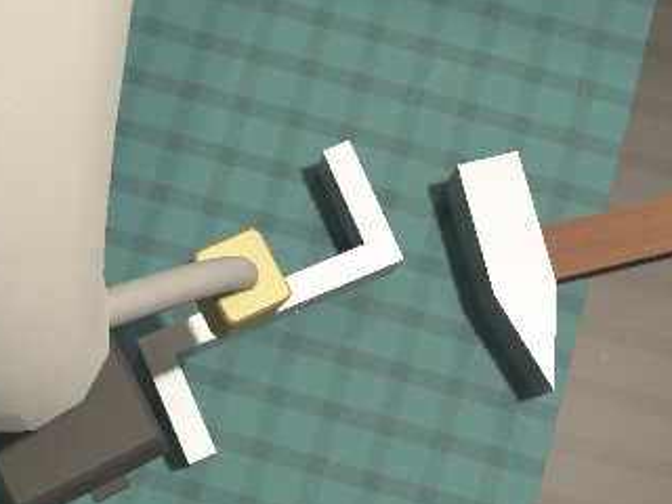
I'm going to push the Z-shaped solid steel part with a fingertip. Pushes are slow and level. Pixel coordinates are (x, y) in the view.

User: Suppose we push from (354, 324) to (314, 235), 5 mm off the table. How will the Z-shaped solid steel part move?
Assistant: It slides, and turns counterclockwise by about 25° (seen from above).

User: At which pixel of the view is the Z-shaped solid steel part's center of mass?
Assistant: (269, 304)

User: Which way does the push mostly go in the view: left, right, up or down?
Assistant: up
